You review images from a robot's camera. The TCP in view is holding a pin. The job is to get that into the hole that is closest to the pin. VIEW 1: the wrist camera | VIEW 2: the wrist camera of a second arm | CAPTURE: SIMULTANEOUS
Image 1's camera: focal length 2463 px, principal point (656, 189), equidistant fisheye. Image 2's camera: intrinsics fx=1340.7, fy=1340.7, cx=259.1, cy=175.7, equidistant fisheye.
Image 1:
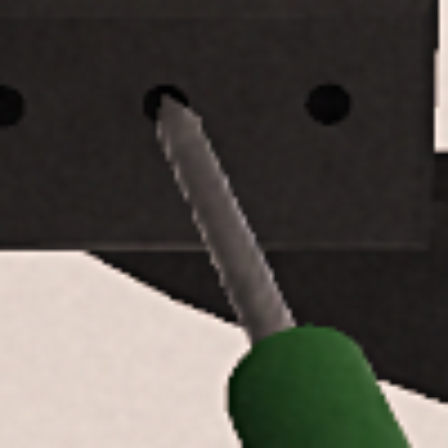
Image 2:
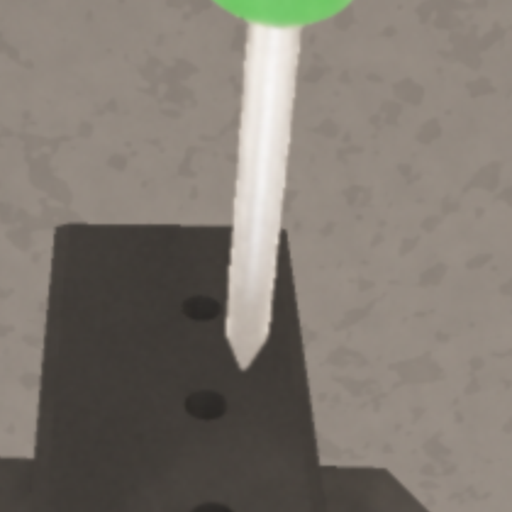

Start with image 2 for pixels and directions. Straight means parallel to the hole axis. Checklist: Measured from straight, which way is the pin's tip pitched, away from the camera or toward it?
The tip is pitched 13° away from the camera.
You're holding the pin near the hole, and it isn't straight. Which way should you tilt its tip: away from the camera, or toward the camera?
toward
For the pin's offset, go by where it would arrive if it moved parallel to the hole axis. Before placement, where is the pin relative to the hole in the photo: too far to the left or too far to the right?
It's too far to the right.
